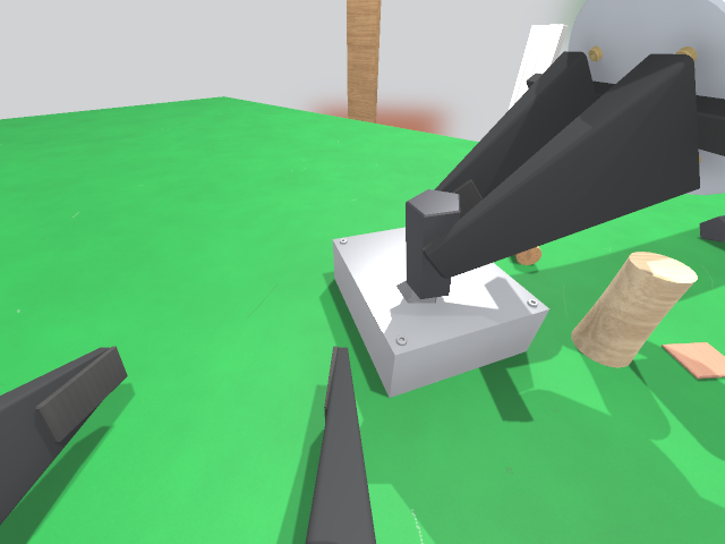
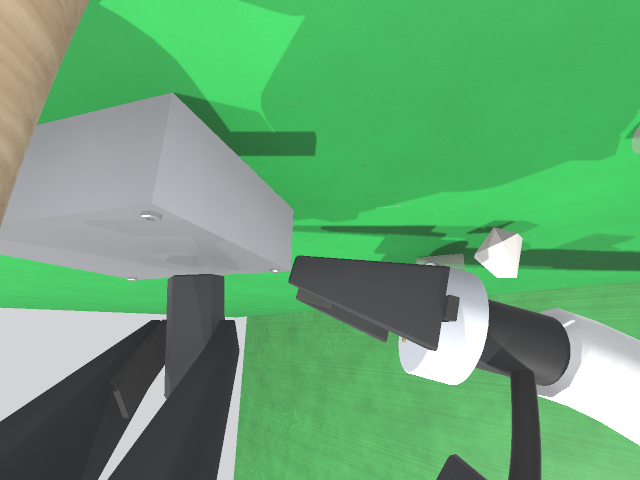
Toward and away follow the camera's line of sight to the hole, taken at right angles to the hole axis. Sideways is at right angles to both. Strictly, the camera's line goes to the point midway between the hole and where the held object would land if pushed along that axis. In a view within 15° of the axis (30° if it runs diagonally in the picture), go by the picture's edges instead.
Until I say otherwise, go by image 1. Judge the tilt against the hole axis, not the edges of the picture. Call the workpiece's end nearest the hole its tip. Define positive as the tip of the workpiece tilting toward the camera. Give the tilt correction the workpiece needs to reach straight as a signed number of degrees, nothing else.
6

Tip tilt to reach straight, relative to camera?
6° toward the camera.

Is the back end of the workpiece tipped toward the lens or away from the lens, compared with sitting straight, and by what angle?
Toward the lens, 6°

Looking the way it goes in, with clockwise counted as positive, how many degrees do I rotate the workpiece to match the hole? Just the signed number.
+3

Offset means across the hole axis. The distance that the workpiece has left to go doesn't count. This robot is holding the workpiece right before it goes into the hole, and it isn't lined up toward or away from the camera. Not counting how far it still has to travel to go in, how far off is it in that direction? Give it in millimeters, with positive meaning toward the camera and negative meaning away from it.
+2.6 mm

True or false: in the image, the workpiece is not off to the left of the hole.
True

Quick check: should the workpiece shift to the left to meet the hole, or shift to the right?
It should shift to the left.

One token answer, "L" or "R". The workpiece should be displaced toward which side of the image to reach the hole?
L

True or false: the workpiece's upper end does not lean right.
true

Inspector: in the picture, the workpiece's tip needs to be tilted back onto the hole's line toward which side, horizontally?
Left
